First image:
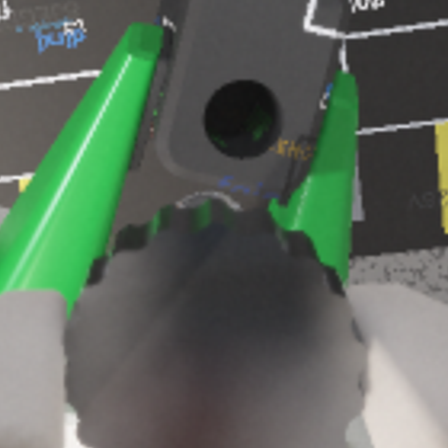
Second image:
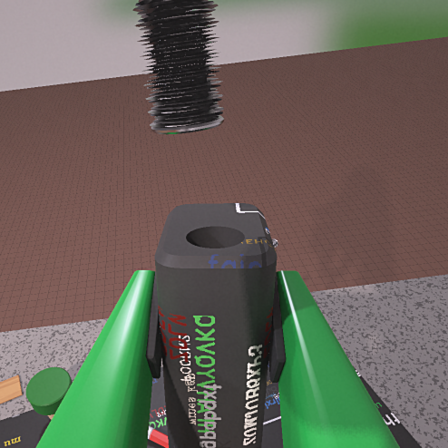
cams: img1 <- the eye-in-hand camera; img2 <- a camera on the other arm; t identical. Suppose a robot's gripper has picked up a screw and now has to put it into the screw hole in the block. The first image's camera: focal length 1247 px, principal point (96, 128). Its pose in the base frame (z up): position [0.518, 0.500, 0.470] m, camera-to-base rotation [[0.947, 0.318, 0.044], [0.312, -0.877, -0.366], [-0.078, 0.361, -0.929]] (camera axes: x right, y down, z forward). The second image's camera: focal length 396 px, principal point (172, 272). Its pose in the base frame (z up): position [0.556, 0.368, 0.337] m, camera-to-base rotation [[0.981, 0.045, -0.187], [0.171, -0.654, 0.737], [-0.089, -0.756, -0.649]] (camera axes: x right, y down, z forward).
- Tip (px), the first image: (208, 231)
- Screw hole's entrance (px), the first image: (243, 119)
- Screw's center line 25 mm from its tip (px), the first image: (209, 280)
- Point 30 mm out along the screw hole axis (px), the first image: (269, 150)
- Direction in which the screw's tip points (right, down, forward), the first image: [0.08, -0.15, 0.99]
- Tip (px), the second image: (187, 127)
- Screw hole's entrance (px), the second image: (215, 236)
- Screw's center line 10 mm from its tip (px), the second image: (180, 55)
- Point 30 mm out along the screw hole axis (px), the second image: (215, 82)
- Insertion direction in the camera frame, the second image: [0.05, 0.89, 0.46]
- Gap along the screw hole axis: 24.2 mm
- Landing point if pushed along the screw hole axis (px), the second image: (191, 264)
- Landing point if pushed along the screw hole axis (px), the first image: (194, 197)
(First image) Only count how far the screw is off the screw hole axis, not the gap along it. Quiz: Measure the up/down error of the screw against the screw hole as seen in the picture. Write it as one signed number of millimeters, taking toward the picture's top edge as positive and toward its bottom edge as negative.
-12.4 mm
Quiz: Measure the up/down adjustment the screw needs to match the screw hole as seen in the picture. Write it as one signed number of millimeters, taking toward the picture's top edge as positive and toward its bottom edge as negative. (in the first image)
+12.4 mm
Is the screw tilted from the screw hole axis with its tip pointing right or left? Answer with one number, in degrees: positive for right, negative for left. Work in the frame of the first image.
5
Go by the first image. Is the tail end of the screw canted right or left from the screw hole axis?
Left
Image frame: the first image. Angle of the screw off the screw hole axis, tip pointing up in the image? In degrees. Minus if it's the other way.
0
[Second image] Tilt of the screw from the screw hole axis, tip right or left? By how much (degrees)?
Right, 4°
